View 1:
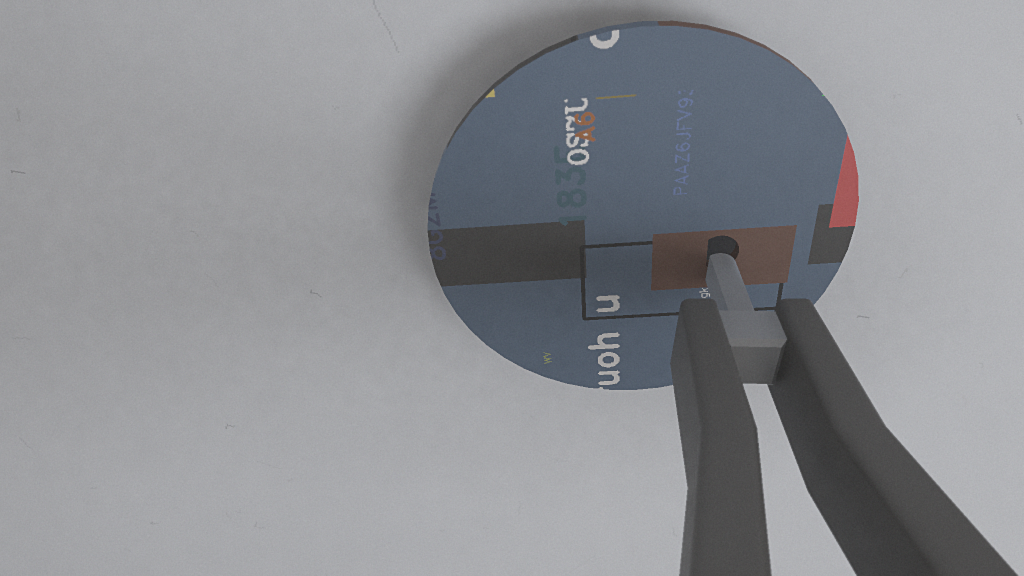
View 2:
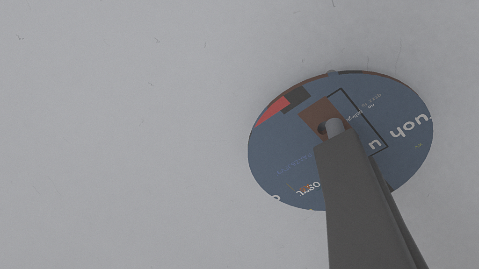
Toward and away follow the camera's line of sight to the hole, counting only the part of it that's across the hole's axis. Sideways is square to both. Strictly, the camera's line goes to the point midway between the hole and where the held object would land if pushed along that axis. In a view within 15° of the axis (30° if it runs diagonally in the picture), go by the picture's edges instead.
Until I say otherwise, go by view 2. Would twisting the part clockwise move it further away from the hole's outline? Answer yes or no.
Yes

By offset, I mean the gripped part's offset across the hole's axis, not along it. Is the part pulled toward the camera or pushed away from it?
pulled

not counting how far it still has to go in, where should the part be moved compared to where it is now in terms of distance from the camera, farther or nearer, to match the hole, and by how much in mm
farther, 1.2 mm

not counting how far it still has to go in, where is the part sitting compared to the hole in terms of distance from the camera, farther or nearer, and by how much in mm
nearer, 1.2 mm

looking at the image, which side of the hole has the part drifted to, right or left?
right

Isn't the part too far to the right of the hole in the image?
Yes
